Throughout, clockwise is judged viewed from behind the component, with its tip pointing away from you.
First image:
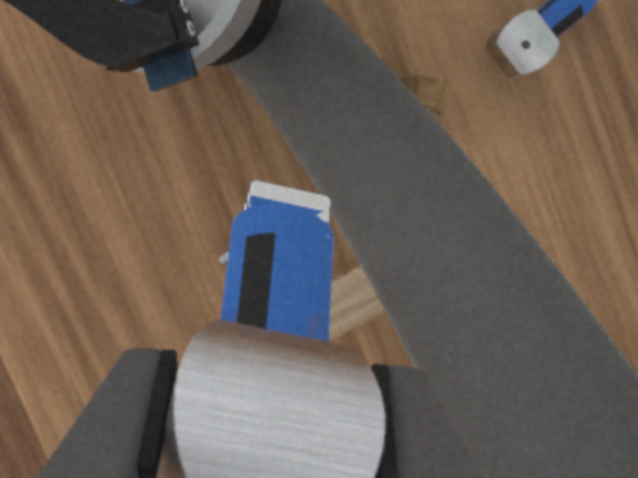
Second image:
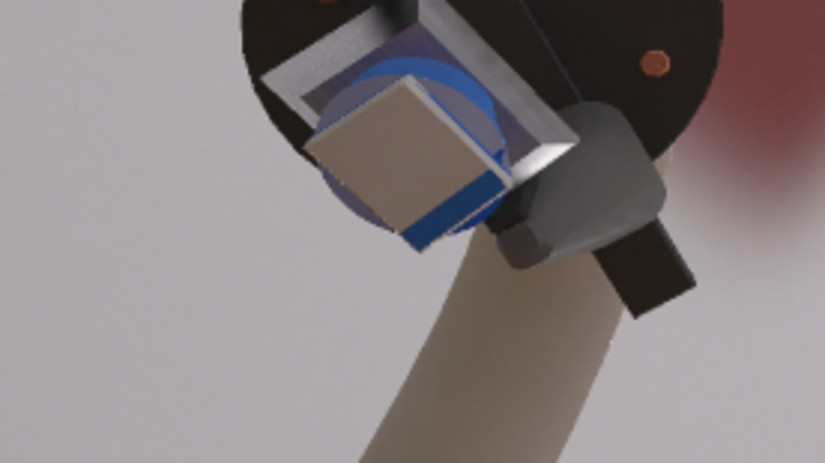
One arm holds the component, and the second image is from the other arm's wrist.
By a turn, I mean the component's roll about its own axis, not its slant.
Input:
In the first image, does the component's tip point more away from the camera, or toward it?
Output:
Away
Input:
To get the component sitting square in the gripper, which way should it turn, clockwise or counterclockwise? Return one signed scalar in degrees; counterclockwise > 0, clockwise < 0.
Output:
11
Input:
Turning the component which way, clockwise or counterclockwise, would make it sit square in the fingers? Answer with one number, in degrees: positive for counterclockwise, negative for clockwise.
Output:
11
